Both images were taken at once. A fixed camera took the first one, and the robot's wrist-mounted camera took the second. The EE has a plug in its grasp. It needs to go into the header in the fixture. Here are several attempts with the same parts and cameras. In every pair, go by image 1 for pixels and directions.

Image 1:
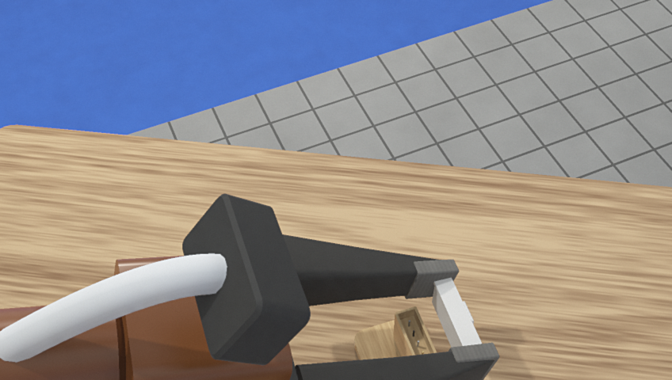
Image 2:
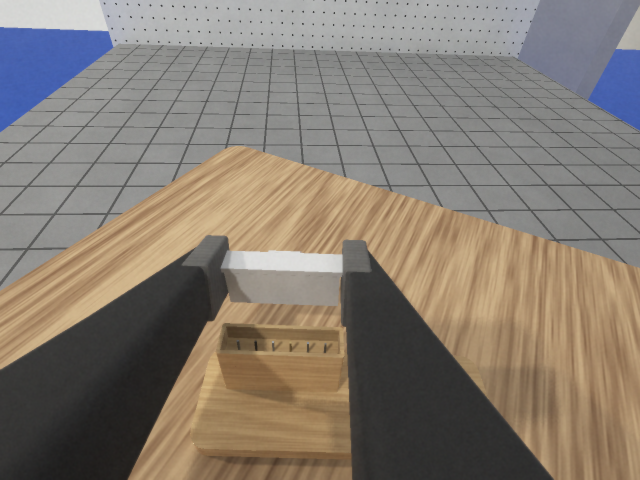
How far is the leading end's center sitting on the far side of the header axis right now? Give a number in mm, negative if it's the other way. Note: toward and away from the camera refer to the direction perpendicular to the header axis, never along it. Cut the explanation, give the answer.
9

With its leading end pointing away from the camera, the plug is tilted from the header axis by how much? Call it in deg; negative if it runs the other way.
-3

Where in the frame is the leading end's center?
x=453, y=332

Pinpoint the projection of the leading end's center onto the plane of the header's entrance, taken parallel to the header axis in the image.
x=453, y=334

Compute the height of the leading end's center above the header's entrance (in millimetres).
2 mm

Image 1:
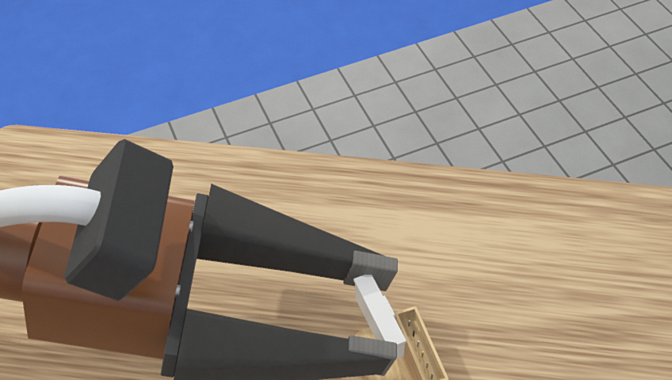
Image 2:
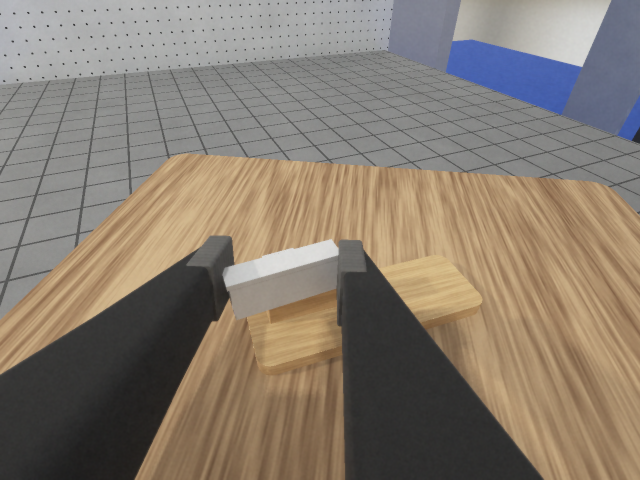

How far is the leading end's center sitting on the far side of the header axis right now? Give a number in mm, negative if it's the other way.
7

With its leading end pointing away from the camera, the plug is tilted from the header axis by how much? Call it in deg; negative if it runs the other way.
0

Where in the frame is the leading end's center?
x=378, y=326

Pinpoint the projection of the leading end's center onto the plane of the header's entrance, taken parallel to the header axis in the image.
x=378, y=328

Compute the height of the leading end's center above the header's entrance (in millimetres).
2 mm

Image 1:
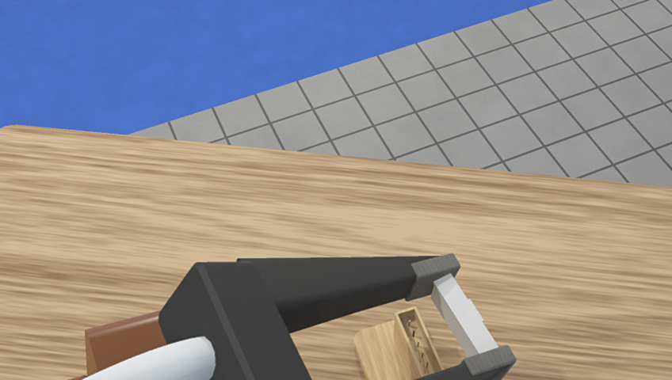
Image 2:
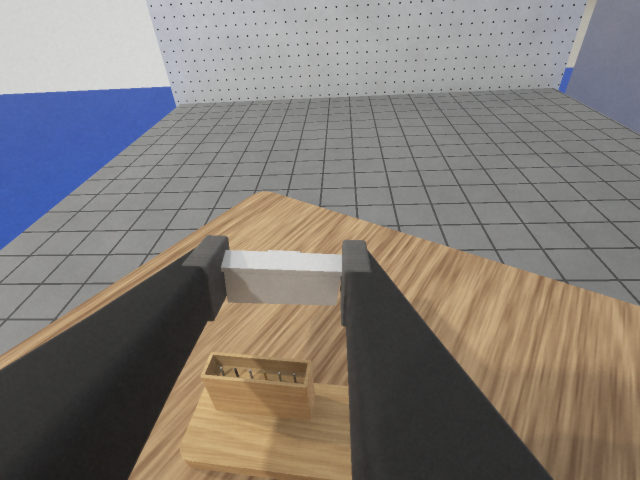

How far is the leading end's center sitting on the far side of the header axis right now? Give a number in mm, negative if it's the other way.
-3

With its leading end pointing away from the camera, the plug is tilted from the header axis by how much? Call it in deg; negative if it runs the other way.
7

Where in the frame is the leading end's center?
x=460, y=329

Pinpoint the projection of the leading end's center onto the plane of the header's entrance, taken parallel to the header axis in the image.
x=454, y=357

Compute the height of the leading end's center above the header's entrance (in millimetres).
28 mm
